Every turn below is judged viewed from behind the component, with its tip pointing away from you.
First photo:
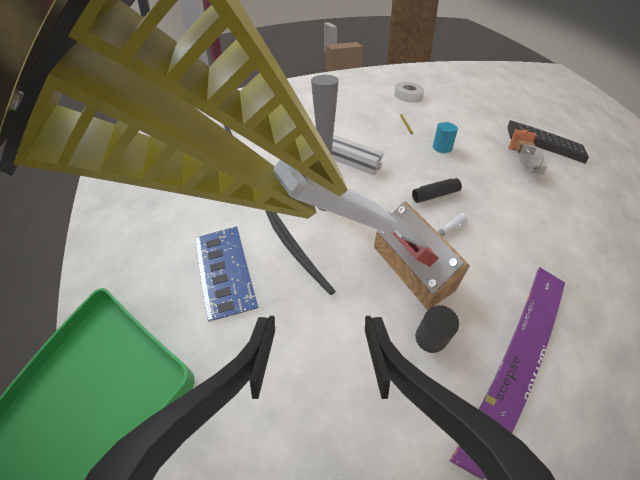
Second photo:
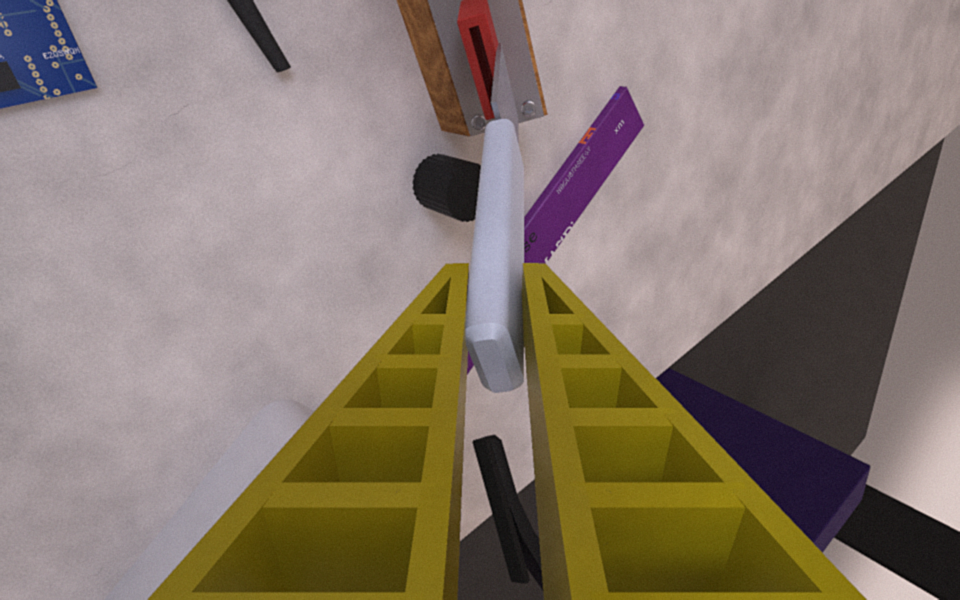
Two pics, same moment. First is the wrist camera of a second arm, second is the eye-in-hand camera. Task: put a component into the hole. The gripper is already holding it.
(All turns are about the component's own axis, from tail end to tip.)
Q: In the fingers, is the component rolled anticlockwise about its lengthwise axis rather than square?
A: Yes
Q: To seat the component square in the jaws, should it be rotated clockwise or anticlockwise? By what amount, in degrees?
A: 14° clockwise
